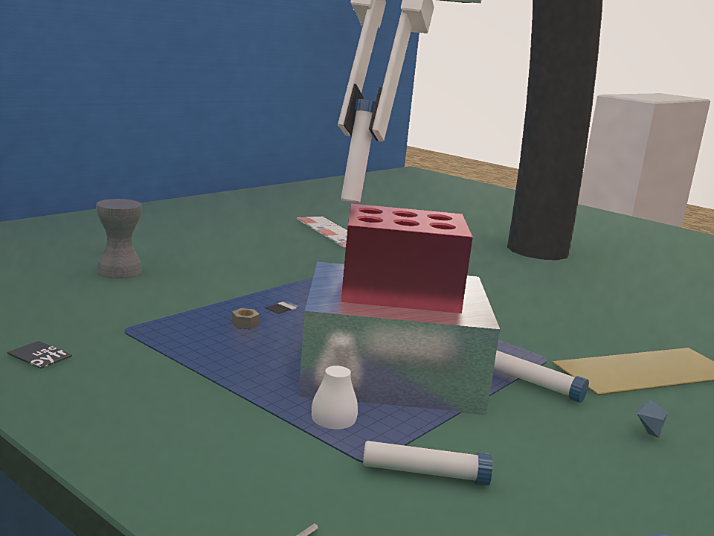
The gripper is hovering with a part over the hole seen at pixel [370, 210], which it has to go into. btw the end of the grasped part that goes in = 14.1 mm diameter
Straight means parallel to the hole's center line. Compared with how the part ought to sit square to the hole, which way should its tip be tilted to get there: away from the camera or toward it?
Away from the camera
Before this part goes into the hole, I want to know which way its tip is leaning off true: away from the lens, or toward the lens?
Toward the lens
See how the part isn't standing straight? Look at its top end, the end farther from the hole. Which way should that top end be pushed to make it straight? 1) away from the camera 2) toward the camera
2
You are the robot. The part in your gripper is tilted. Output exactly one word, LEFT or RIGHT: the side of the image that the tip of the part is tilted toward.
LEFT
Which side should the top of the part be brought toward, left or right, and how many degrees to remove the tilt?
Left, 5°
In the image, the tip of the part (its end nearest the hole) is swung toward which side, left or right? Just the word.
left
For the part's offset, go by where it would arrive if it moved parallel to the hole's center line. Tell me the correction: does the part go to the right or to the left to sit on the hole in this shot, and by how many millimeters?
To the right, 15 millimeters
